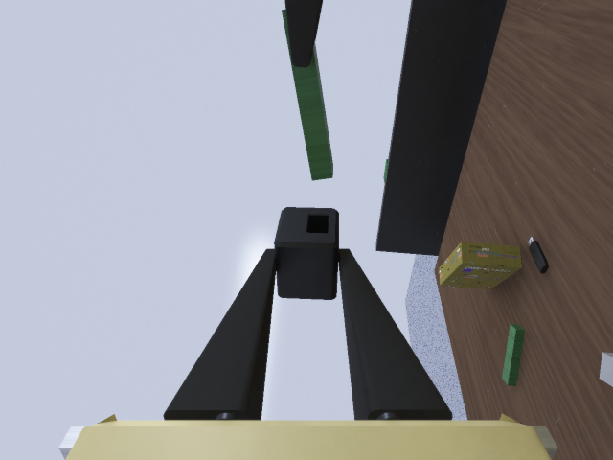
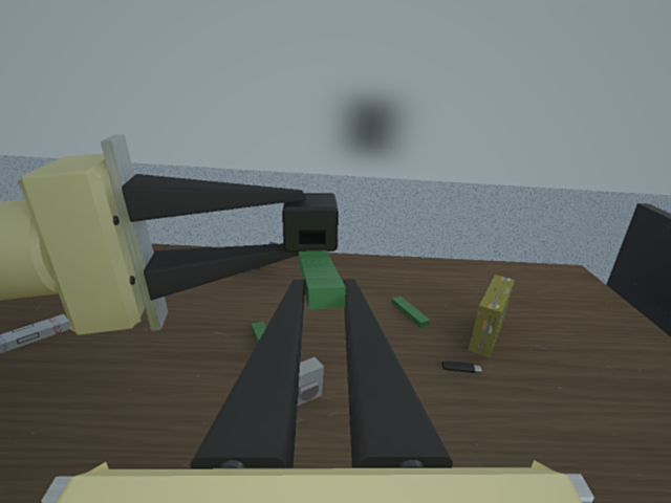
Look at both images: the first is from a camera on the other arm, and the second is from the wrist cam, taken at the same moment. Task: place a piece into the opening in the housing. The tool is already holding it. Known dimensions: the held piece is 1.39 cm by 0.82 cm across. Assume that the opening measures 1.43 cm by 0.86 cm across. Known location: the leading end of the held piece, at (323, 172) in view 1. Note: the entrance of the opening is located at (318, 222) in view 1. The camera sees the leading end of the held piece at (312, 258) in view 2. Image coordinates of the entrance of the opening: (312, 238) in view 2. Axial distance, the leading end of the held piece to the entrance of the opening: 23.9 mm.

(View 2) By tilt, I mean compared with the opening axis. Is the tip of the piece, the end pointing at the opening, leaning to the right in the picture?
No
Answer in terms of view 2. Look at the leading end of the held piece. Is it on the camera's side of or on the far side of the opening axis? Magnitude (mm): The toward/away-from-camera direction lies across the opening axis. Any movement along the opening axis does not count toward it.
1.8 mm to the far side
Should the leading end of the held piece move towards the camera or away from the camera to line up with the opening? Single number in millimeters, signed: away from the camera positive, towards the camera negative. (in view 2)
-1.8
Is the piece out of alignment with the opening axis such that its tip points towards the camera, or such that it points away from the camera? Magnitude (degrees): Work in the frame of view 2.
10° away
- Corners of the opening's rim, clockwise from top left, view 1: (309, 214), (328, 214), (327, 232), (307, 231)
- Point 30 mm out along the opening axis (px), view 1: (318, 158)
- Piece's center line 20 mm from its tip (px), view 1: (315, 123)
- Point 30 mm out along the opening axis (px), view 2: (312, 260)
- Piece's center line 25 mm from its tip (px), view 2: (317, 272)
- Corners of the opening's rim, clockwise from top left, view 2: (299, 230), (325, 230), (325, 245), (299, 245)
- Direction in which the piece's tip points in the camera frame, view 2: [-0.14, -0.24, 0.96]
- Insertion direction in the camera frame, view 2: [-0.05, -0.40, 0.91]
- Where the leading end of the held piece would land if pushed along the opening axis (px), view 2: (312, 241)
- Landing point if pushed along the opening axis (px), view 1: (322, 223)
